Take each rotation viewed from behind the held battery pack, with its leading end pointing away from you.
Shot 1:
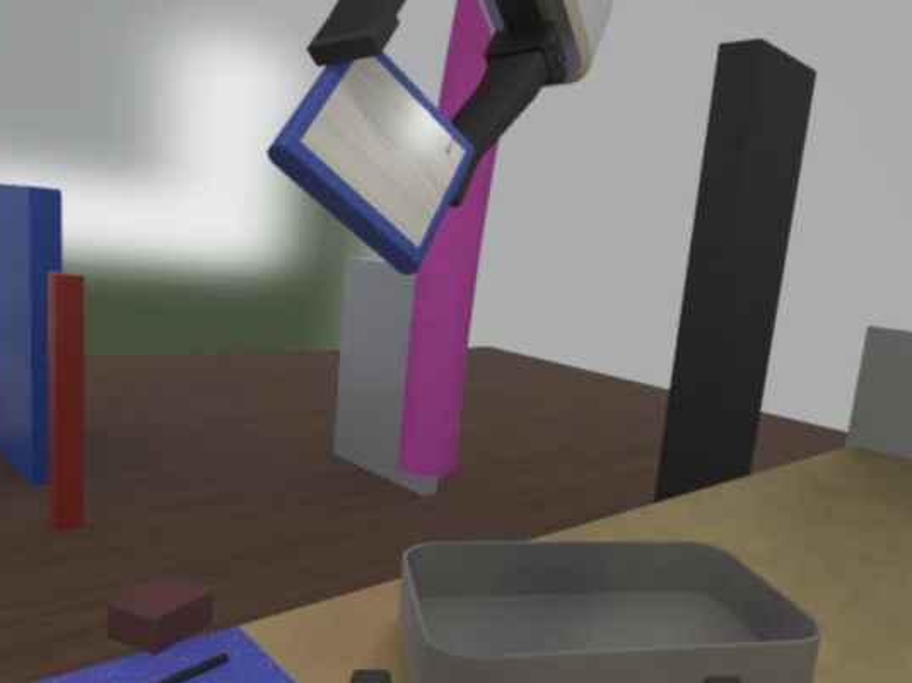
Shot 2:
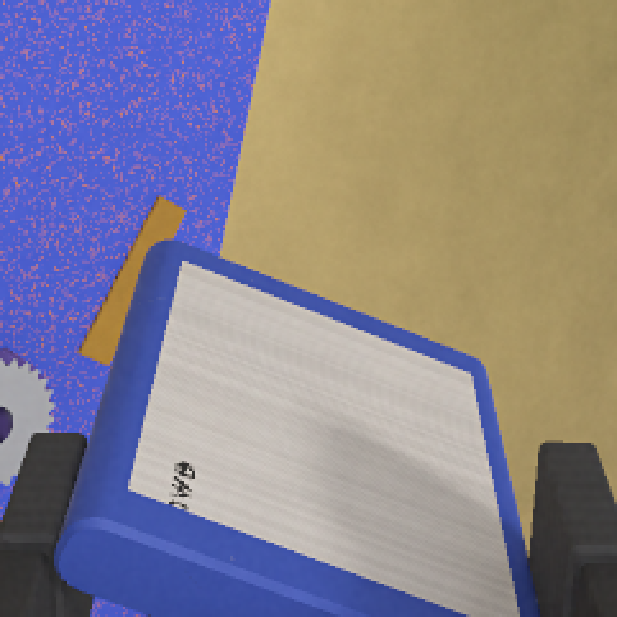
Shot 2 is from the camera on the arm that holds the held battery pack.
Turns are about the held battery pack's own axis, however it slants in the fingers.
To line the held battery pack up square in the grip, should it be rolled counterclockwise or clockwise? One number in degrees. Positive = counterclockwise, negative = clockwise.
22
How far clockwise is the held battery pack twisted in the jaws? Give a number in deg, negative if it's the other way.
22
